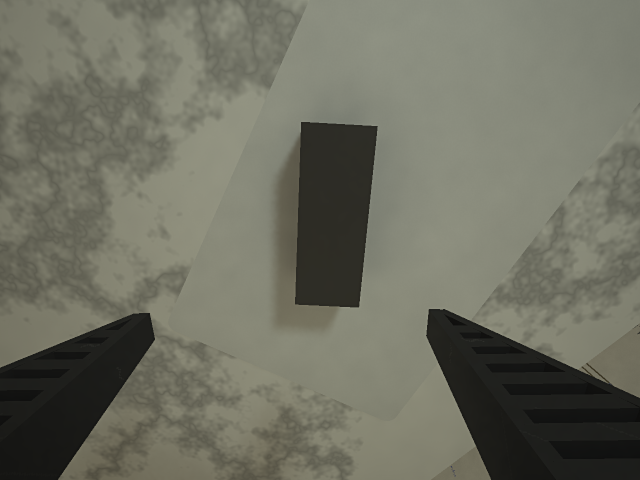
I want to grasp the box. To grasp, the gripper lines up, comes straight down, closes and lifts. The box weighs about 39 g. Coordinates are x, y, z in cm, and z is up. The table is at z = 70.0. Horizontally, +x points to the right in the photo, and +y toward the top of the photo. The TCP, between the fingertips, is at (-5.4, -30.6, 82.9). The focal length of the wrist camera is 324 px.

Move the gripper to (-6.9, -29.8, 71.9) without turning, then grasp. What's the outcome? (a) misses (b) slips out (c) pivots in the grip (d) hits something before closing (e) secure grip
d
